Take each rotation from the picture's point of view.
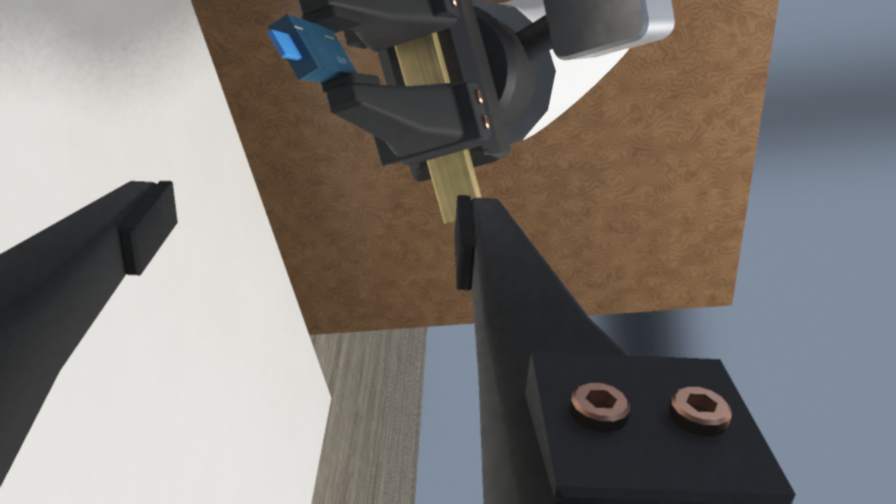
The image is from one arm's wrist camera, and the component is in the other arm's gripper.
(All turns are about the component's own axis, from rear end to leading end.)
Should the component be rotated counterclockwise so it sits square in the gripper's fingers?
no
